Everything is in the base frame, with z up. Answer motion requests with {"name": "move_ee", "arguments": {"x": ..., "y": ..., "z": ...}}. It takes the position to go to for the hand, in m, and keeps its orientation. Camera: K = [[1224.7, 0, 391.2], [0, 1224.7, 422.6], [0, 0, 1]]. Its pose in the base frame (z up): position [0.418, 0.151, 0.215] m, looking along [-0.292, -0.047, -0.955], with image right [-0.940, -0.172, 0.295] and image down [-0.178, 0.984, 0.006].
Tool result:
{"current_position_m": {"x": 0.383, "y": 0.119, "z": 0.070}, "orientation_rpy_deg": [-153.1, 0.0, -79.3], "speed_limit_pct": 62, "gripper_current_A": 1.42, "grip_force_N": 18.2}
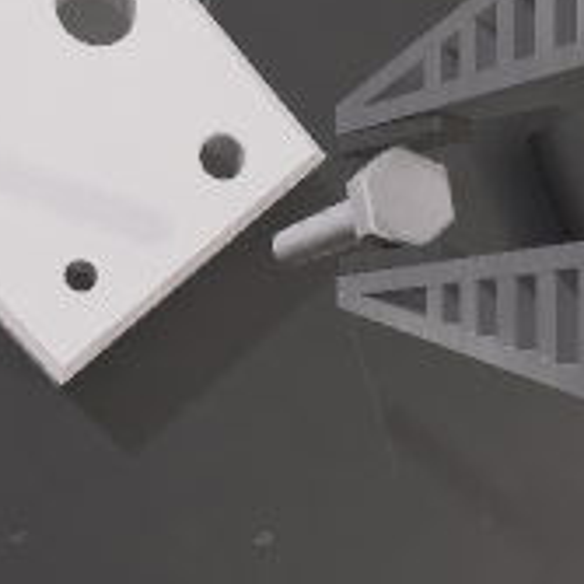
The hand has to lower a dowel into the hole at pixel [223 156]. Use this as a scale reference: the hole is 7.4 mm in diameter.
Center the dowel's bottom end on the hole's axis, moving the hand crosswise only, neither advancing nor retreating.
{"name": "move_ee", "arguments": {"x": 0.393, "y": 0.104, "z": 0.070}}
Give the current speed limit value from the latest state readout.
62%
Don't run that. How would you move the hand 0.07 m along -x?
{"name": "move_ee", "arguments": {"x": 0.313, "y": 0.119, "z": 0.070}}
